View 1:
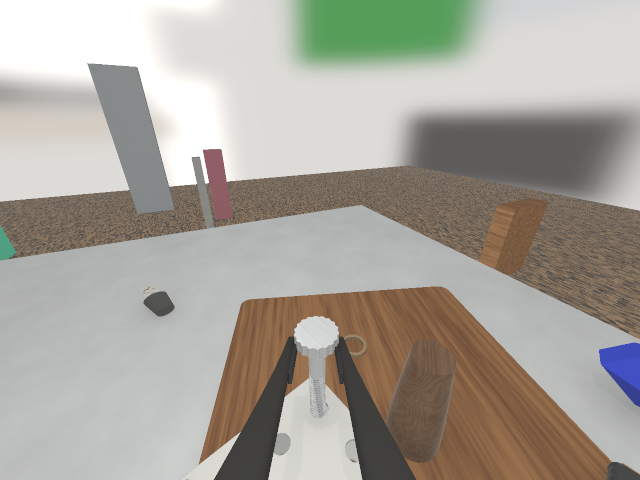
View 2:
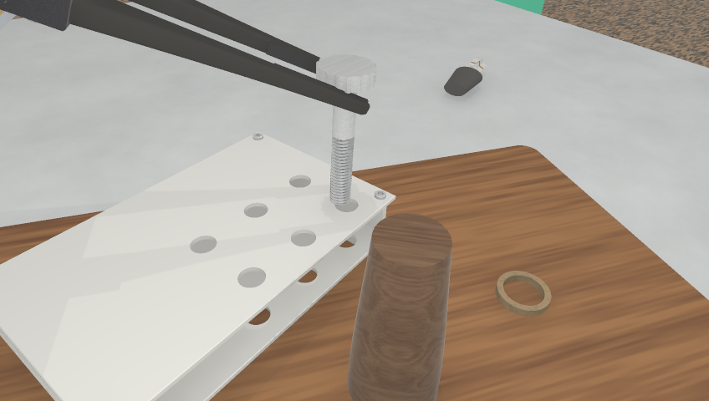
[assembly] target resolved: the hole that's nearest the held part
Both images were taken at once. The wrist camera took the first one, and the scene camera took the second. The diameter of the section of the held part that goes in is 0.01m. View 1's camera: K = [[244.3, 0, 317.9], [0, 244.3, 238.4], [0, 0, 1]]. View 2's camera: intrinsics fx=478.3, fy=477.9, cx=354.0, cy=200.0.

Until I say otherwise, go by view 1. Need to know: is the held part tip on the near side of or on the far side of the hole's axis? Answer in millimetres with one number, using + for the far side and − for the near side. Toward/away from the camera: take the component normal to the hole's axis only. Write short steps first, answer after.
View 1: tip at (318, 410), hole at (319, 408)
View 2: tip at (340, 199), hole at (346, 204)
Let g be the gap along the axis, d the offset away from view 1's camera, and s the offset to the right in view 1
s ≈ -1.2 mm
In view 1 it looks -1.2 mm out along the axis: 0.5 g + 0.87 d + 0.01 s = -1.2
In view 2 it looks 2.5 mm out along the axis: 0.78 g + 0.12 d - 0.61 s = 2.5
Solving: g = 2.7 mm, d = -2.9 mm
Answer: -2.9
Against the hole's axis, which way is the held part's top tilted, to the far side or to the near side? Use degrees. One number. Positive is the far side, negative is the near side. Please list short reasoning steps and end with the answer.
If it were straight, the held part would be seen about 30° from end-on
It's seen about 32° from end-on
Its top leans 32 - 30 = 2° to the far side, so its tip points to the near side
Answer: +2
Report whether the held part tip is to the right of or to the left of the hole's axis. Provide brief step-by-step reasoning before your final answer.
Tip at (318, 410), hole at (319, 408)
Gap along the axis ≈ 2.7 mm
Pushed straight in, it lands at (318, 413)
Its miss has a component of 1.9 px left
Scale that way ≈ 1.54 px/mm
Offset = 1.9 / 1.54 = 1.2 mm
Answer: Left
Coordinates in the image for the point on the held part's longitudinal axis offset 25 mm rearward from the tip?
(317, 383)
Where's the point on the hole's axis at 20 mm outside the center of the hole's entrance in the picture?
(319, 388)
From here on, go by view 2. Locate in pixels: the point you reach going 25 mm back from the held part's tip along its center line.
(342, 154)
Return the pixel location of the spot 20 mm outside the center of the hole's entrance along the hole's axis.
(347, 170)
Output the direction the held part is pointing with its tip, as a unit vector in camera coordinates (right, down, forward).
[-0.06, 0.80, 0.60]
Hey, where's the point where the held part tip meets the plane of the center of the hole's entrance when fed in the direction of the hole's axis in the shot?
(339, 203)
